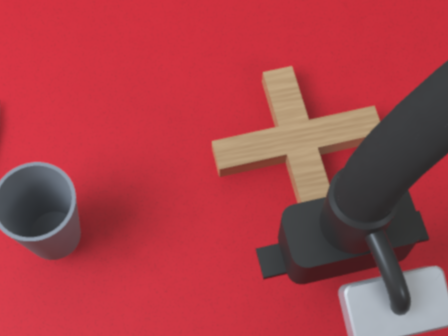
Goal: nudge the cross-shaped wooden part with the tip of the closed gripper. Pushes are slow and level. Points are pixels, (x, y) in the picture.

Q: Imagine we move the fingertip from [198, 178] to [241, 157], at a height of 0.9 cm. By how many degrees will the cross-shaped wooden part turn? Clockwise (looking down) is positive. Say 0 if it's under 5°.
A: 0
